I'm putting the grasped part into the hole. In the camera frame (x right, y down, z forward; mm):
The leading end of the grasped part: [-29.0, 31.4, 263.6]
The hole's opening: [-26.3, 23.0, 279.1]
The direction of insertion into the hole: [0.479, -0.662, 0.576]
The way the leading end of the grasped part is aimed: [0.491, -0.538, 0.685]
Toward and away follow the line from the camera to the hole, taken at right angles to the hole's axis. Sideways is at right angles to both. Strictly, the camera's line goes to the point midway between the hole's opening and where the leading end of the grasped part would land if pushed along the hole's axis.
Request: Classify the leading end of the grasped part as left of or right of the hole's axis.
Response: right

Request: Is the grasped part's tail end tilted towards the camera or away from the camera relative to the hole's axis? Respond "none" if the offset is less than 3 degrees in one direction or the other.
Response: towards

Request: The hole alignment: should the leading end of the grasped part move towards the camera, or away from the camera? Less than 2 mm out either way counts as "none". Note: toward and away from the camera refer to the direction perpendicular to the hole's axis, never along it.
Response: away

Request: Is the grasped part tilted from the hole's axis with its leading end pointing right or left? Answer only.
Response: right
